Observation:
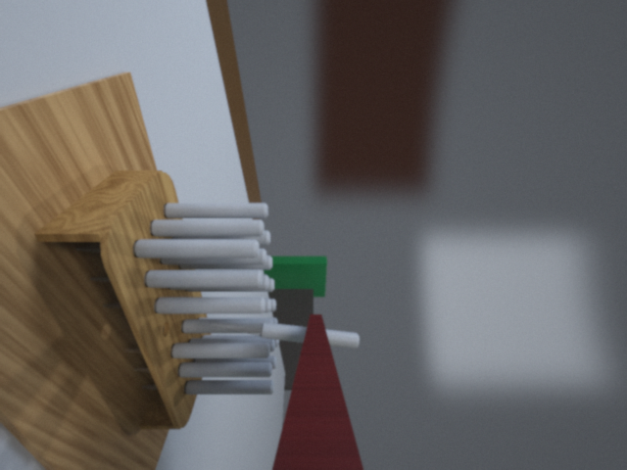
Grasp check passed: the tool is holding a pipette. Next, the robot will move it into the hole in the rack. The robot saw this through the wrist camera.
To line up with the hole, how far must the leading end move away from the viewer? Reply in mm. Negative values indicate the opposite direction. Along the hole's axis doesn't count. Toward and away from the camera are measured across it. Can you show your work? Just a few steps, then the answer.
Leading end at (209, 324), hole at (165, 329)
Gap along the axis ≈ 19.4 mm
Pushed straight in, it lands at (166, 324)
Its miss has a component of 0.4 px away from the viewer
Scale that way ≈ 0.95 px/mm
Offset = 0.4 / 0.95 = 0.4 mm
Answer: -0.4
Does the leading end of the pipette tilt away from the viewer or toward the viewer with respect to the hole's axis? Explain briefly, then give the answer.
If it were straight, the pipette would be seen about 73° from end-on
It's seen about 79° from end-on
Its rear end leans 79 - 73 = 6° away from the viewer, so its leading end points toward the viewer
Answer: Toward
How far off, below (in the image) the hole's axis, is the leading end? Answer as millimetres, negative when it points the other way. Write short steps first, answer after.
Leading end at (209, 324), hole at (165, 329)
Gap along the axis ≈ 19.4 mm
Pushed straight in, it lands at (166, 324)
Its miss has a component of 5.1 px toward the top of the picture
Scale that way ≈ 2.32 px/mm
Offset = 5.1 / 2.32 = 2.2 mm
Answer: -2.2
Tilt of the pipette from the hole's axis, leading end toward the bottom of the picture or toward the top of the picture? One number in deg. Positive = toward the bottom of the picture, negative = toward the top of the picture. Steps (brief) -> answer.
Leading end at (209, 324)
50 mm back along its center line: (319, 336)
If it were straight, that would be at (320, 324)
The difference has a component of 12.5 px toward the bottom of the picture
At about 2.28 px/mm, that's 12.5 / 2.28 = 5.5 mm
Its rear end leans asin(5.5 / 50) = 6° that way, so its leading end points toward the top of the picture
Answer: -6
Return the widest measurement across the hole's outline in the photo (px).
15 px
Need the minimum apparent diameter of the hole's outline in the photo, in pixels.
6 px
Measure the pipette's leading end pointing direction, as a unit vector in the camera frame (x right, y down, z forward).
[-0.99, -0.13, -0.07]
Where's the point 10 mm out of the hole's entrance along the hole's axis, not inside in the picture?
(188, 329)
